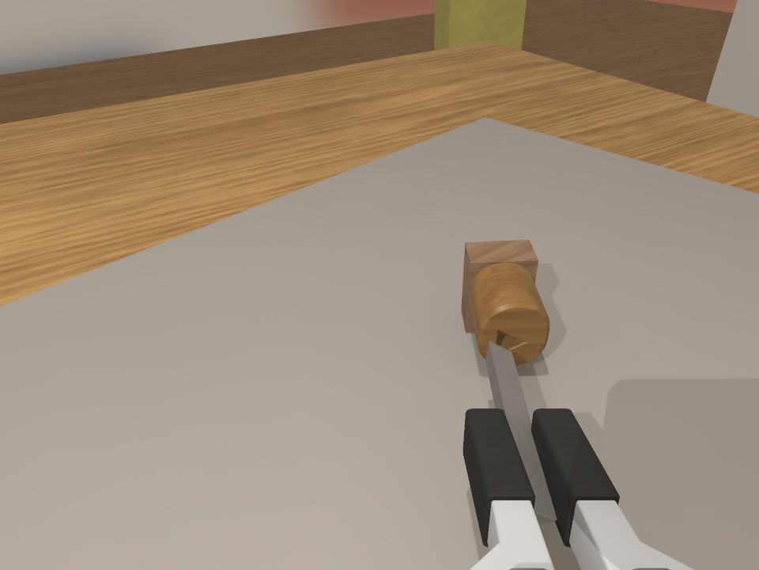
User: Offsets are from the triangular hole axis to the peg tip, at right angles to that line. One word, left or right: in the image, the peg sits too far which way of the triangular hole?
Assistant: left
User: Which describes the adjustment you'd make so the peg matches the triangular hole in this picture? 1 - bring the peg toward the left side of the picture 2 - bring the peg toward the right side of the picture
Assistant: 2
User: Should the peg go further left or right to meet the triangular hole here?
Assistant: right
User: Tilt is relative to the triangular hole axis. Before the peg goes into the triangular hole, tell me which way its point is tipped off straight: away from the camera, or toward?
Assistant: Away
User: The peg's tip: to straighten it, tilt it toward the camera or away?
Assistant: Toward, by 2°.
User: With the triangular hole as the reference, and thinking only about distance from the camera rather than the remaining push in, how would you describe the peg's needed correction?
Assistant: Further from the camera
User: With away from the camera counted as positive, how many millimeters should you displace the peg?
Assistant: 8 mm
